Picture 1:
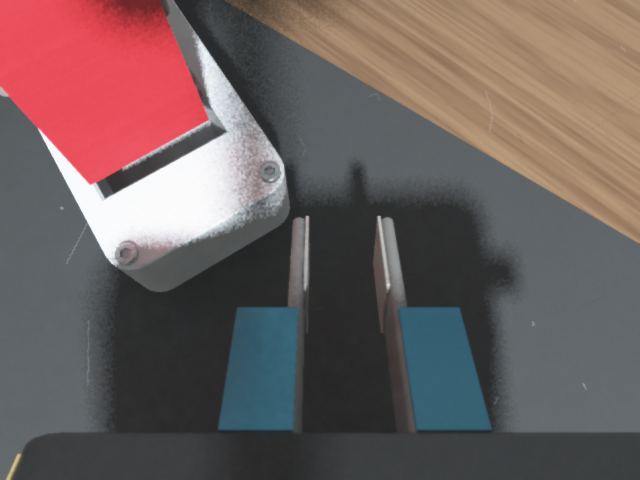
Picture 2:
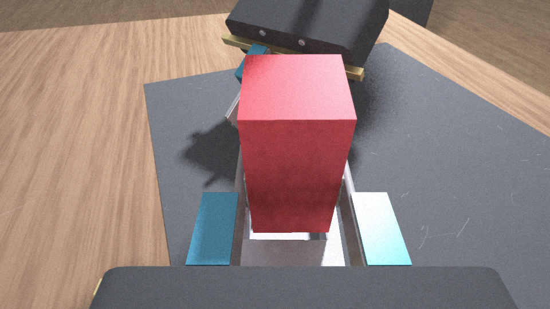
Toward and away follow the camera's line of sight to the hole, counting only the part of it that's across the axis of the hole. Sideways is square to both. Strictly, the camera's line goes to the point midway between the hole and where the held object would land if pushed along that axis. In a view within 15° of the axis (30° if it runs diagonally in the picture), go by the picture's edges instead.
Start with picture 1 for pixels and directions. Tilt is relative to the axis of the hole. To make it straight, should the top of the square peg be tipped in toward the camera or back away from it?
It should be tipped 8 degrees in toward the camera.
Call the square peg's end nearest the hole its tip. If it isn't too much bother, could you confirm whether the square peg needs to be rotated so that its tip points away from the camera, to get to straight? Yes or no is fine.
Yes
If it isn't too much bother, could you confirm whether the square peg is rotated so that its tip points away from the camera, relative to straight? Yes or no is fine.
No
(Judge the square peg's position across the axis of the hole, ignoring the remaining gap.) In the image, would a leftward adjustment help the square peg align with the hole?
No
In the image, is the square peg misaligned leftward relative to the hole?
Yes
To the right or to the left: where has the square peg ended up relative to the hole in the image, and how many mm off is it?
To the left, 2.4 mm
